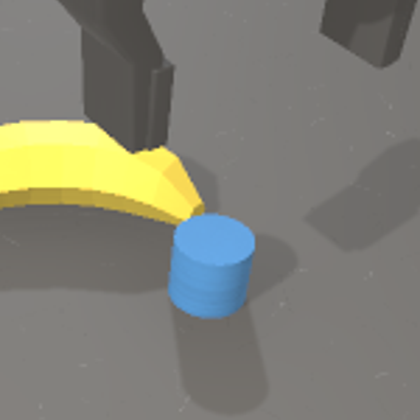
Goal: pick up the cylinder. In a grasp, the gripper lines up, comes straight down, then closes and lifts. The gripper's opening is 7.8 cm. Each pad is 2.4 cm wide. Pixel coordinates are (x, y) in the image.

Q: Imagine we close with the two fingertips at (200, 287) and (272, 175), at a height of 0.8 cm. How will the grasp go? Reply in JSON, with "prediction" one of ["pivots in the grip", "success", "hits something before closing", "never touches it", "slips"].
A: {"prediction": "hits something before closing"}
